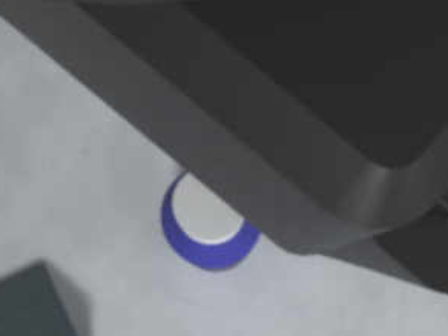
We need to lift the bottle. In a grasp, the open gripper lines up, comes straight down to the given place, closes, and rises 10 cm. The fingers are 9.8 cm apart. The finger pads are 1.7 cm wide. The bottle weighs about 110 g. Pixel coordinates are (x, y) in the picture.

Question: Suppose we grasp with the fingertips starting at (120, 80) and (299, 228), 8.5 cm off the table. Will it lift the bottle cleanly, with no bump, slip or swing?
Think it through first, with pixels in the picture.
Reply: Way in: clear.
The fingers overlap it by 2.2 cm from their tips.
They meet a corner or a slope.
That's too steep for friction to hold.
Answer: No
